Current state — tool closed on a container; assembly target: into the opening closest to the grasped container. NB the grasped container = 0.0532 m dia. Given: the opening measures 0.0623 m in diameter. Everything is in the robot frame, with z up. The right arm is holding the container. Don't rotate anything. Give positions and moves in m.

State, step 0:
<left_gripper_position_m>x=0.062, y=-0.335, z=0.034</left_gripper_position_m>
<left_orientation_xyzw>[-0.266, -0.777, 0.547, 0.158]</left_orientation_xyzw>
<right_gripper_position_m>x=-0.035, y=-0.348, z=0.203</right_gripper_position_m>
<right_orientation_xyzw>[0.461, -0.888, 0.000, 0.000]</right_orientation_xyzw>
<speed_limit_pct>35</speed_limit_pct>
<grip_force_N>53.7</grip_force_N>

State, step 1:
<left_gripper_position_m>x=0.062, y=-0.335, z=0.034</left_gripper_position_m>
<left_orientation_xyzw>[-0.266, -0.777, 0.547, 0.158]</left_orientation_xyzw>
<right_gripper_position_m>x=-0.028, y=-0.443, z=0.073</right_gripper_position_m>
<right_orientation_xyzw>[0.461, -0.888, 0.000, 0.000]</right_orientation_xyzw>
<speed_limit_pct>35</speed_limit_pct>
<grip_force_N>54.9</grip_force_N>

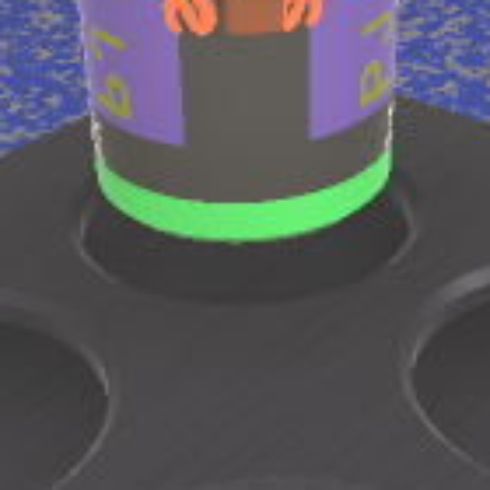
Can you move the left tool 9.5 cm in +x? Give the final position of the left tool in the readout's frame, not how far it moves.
x=0.157, y=-0.335, z=0.034
